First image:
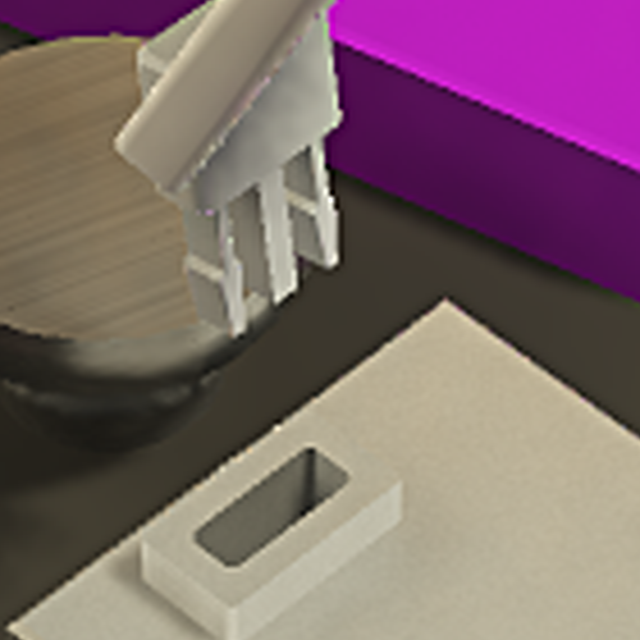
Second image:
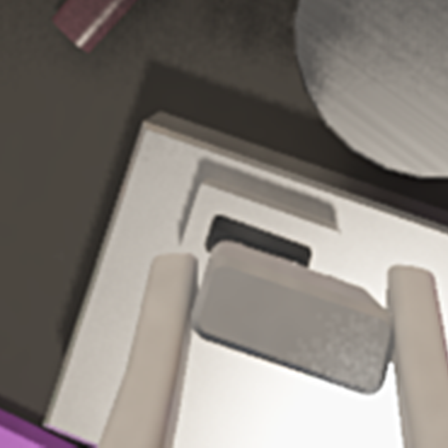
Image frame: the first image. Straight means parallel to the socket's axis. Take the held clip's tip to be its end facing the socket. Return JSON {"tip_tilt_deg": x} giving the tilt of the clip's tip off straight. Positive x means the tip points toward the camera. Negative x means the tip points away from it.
{"tip_tilt_deg": 8}
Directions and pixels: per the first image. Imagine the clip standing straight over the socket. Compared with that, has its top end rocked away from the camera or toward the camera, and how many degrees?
Away from the camera, 8 degrees.
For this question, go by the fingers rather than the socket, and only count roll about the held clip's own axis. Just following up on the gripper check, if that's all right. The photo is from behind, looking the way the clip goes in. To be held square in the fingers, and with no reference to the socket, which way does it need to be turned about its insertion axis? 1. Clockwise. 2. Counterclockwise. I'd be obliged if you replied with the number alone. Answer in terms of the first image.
2
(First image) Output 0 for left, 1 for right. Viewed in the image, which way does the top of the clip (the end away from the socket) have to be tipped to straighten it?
1
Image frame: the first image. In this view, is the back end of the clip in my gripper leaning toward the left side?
Yes
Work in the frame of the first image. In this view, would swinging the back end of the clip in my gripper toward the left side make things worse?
Yes
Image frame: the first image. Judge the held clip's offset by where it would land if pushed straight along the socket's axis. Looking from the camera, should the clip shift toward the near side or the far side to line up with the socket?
Near side
